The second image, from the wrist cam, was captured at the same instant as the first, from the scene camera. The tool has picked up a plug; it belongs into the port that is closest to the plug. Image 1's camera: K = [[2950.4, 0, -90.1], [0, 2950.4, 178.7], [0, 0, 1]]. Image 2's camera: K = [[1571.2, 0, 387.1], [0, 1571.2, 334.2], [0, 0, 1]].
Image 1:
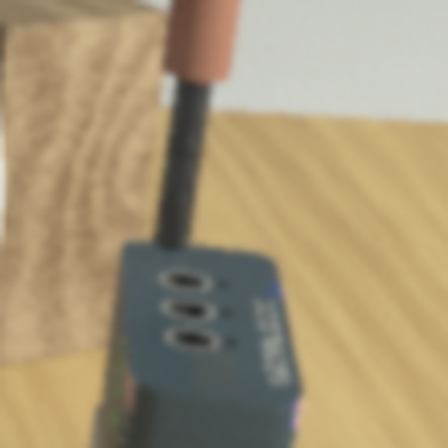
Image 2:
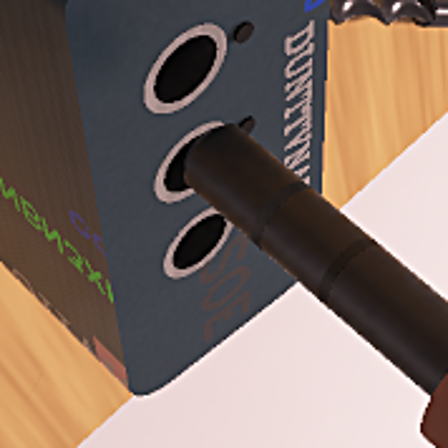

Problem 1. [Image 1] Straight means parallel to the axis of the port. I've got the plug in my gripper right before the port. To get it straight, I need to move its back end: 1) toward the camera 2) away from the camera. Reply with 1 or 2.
1
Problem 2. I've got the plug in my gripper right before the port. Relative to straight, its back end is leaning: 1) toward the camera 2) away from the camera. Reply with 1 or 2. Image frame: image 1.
2
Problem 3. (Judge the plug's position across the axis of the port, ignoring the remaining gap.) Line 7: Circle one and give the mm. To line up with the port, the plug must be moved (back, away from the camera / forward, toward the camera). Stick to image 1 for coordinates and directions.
Back, away from the camera, 2.0 mm
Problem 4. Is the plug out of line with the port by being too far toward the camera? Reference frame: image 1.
Yes
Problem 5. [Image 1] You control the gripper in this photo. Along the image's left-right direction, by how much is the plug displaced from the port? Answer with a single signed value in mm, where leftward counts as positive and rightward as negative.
+3.2 mm
